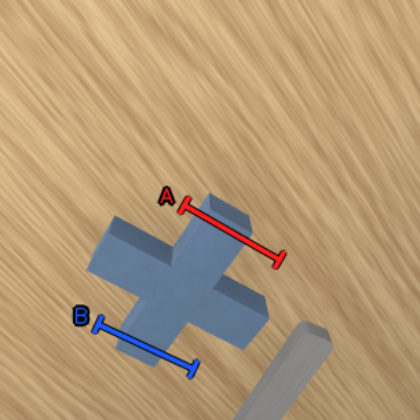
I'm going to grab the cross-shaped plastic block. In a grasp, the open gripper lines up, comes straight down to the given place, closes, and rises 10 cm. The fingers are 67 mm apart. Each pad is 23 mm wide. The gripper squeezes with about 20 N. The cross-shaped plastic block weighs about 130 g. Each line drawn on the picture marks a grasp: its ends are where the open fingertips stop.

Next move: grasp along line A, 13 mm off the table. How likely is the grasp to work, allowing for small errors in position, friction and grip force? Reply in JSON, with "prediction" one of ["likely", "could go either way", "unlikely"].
{"prediction": "likely"}
